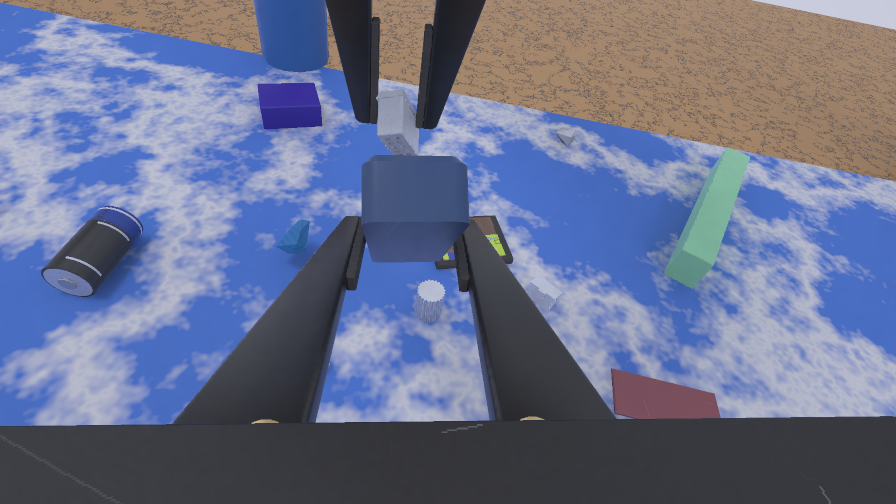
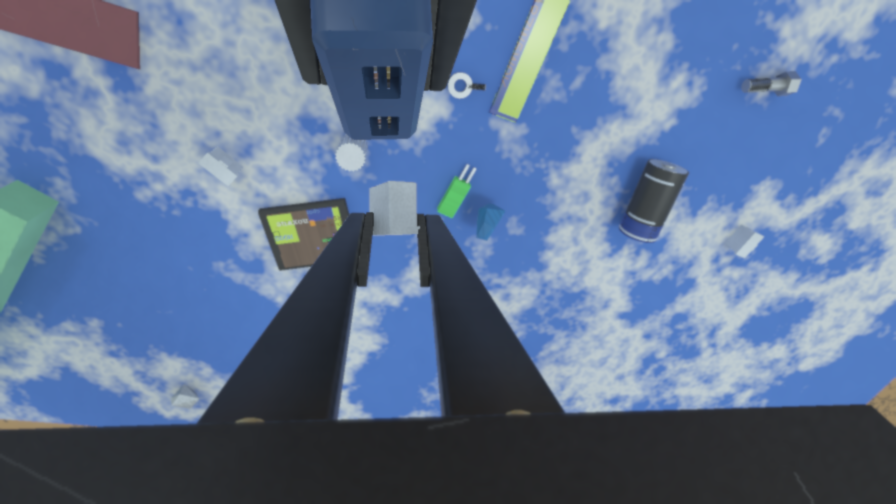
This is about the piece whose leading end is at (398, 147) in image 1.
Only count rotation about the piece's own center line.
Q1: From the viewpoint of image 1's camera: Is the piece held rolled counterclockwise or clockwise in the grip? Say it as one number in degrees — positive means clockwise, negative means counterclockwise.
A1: -22
